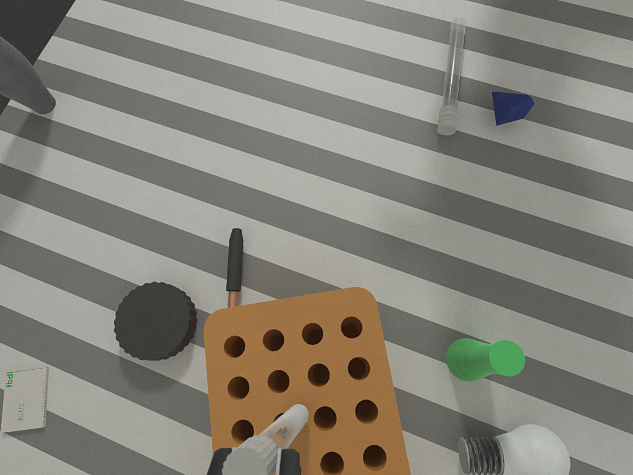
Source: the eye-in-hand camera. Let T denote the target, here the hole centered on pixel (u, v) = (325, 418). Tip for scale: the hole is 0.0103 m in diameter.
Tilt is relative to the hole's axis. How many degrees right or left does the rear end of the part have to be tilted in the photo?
3° right.
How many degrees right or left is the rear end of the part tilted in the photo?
3° left.
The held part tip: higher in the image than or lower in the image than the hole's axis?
Higher
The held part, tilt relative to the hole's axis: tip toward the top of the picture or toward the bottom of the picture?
Up
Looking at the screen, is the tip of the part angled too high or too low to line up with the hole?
Too high
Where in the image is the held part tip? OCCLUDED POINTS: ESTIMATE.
(298,414)
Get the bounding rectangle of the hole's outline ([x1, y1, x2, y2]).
[313, 406, 336, 431]
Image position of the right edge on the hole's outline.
(336,418)
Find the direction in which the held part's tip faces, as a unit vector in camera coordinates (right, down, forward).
[0.11, 0.24, 0.96]
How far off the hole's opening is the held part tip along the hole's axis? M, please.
Can't tell exactly from nearly end-on: about 0.0000 to 0.0150 m. A look from the side would help.
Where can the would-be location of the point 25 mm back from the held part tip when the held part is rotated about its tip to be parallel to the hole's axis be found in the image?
(292,422)
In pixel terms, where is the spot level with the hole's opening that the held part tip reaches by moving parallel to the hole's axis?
(299,413)
